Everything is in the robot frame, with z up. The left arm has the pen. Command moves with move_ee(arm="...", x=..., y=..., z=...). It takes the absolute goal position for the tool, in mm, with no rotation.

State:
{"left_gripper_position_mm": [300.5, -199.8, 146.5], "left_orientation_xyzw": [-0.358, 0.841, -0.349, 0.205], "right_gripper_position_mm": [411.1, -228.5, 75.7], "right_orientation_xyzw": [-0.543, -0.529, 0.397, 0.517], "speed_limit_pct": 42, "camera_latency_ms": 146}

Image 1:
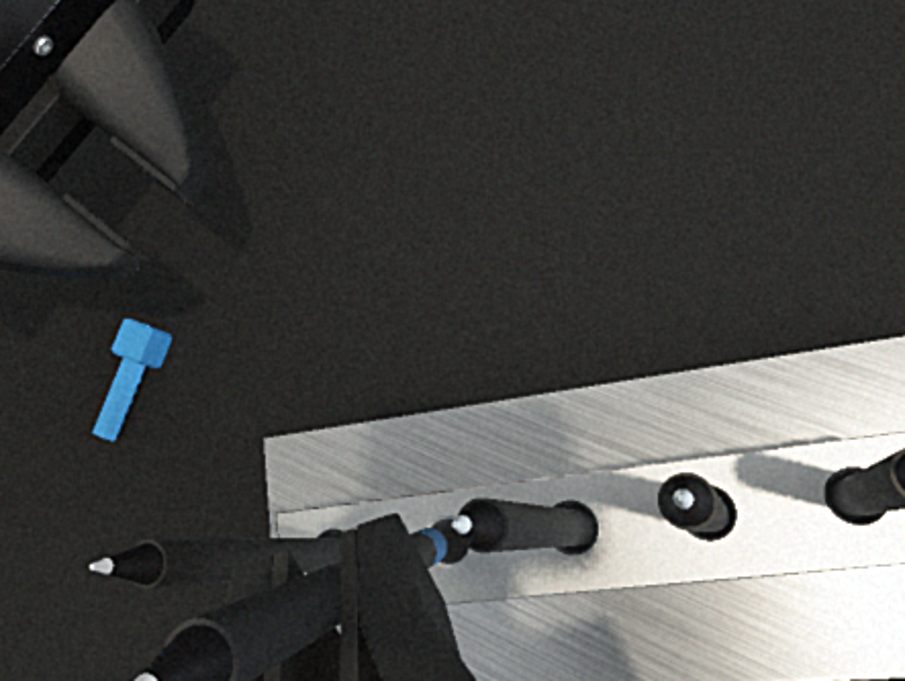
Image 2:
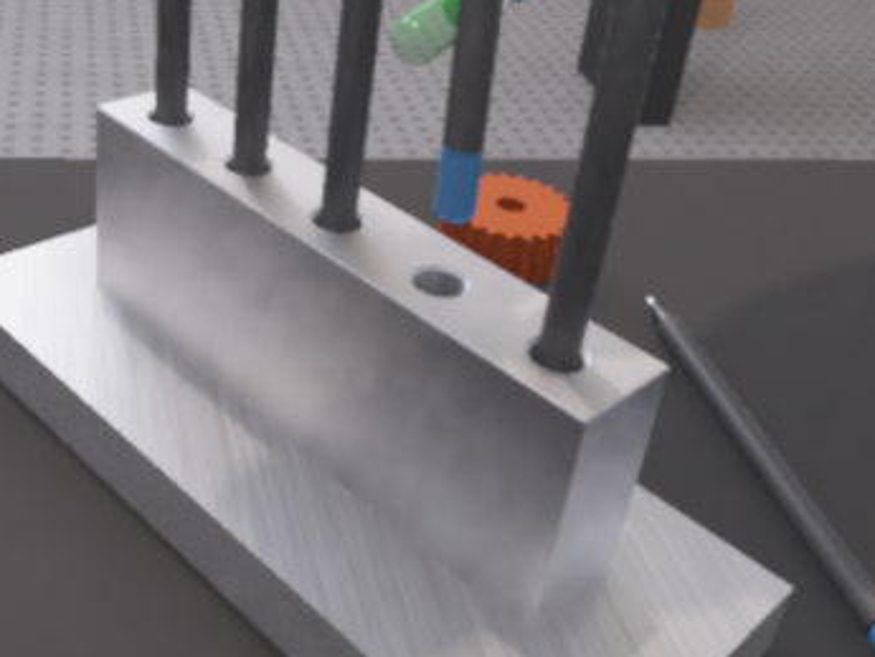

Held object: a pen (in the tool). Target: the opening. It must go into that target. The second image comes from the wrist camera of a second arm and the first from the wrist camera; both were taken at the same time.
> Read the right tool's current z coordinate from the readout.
75.7 mm
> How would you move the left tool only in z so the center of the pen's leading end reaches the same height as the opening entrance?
move_ee(arm="left", x=300.5, y=-199.8, z=133.4)
